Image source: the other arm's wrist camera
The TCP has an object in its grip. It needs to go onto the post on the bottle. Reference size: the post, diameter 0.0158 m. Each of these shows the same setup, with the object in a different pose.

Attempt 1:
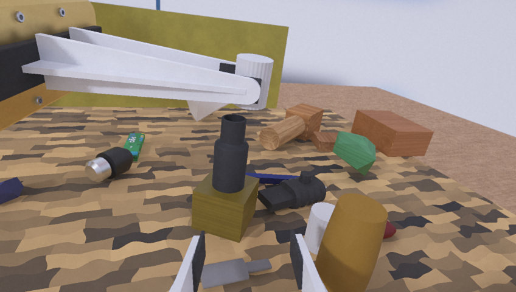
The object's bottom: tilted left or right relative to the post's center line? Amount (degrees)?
left, 2°
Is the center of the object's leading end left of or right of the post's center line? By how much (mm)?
right, 8.2 mm
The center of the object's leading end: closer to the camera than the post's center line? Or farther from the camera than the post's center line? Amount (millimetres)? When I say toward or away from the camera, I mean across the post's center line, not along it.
farther, 3.7 mm
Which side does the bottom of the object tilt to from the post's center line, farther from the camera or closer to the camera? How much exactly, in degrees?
farther, 4°
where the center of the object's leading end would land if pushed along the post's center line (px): (247, 117)
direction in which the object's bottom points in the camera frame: [-0.15, 0.87, 0.48]

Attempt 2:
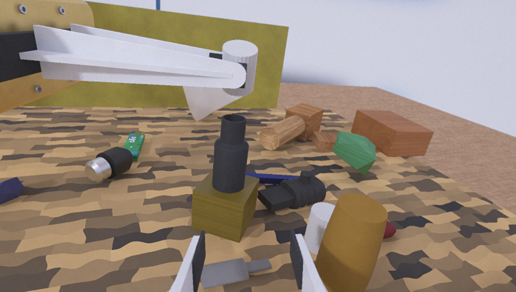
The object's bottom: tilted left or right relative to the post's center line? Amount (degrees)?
right, 1°
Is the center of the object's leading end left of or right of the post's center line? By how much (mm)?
right, 0.4 mm
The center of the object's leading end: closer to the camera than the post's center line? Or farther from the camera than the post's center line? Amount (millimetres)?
farther, 21.6 mm
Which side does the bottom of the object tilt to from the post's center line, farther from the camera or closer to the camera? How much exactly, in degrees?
farther, 21°
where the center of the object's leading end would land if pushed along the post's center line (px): (235, 108)
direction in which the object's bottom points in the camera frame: [-0.11, 0.69, 0.71]

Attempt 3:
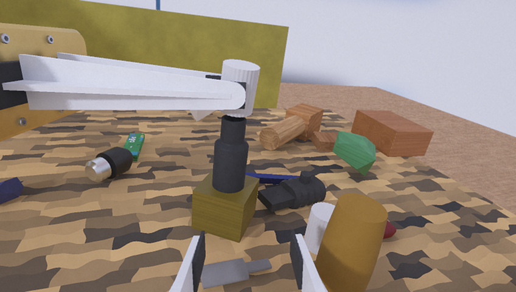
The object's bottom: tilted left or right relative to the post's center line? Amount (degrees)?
left, 3°
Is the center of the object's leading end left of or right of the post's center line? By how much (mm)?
0.0 mm
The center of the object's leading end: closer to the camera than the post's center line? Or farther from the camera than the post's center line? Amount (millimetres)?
farther, 0.5 mm
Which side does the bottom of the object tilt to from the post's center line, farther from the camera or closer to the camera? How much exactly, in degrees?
farther, 5°
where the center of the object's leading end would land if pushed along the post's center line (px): (234, 117)
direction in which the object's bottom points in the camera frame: [-0.18, 0.86, 0.49]

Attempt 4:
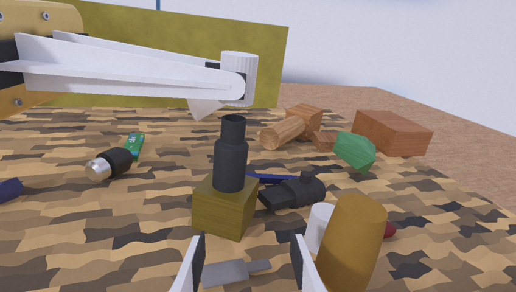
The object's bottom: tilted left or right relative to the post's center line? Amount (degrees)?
0°
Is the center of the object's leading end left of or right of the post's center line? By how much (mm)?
0.0 mm
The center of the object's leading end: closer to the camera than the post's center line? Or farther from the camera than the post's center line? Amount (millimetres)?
0.0 mm
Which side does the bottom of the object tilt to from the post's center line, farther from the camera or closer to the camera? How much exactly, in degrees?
0°
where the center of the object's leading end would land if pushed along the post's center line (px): (234, 118)
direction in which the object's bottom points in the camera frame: [-0.12, 0.90, 0.41]

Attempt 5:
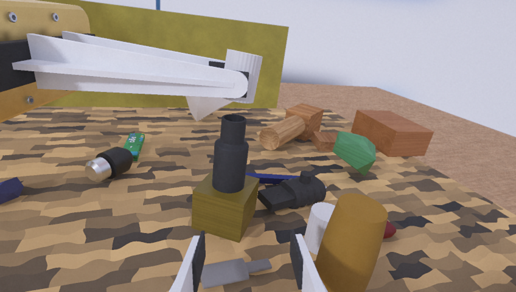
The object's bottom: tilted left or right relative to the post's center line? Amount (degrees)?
left, 5°
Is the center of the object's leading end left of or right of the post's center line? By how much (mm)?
right, 0.4 mm
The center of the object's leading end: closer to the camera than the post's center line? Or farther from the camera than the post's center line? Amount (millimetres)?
farther, 5.6 mm
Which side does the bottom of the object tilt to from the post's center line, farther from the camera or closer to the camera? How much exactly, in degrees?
closer, 5°
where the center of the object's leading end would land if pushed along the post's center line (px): (235, 115)
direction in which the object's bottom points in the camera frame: [-0.20, 0.93, 0.31]

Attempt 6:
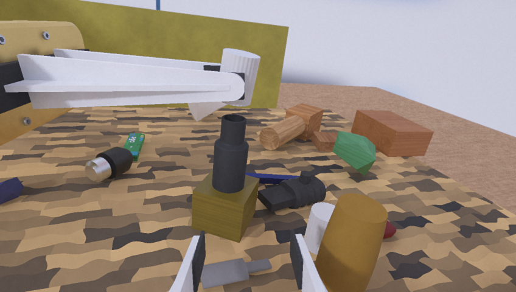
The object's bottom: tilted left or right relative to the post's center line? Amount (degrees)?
left, 5°
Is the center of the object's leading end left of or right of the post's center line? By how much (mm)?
left, 1.6 mm
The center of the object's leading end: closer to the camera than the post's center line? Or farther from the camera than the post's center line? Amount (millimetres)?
farther, 0.7 mm
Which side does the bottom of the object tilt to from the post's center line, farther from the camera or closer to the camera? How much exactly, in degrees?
farther, 2°
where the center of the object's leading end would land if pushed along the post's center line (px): (231, 117)
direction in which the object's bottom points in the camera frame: [-0.22, 0.88, 0.43]

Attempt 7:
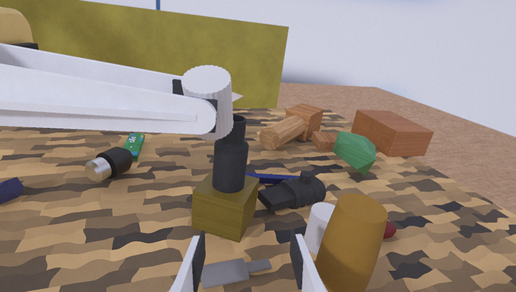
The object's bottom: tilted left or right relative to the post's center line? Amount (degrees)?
right, 7°
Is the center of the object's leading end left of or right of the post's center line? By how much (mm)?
left, 11.9 mm
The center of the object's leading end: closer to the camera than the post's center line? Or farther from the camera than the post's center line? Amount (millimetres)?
closer, 32.1 mm
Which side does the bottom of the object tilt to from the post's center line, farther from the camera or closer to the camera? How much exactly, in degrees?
farther, 24°
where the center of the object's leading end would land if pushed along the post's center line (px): (211, 136)
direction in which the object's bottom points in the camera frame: [-0.03, 0.67, 0.74]

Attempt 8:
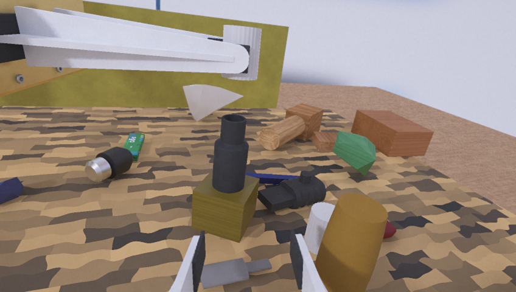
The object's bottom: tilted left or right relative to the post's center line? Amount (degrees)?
right, 1°
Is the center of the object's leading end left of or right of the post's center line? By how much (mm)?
right, 0.8 mm
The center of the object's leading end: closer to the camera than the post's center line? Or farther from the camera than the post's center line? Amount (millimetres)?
farther, 2.8 mm
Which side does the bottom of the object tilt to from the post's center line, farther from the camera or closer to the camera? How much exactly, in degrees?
closer, 4°
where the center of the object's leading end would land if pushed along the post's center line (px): (235, 116)
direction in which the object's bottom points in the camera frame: [-0.09, 0.93, 0.35]
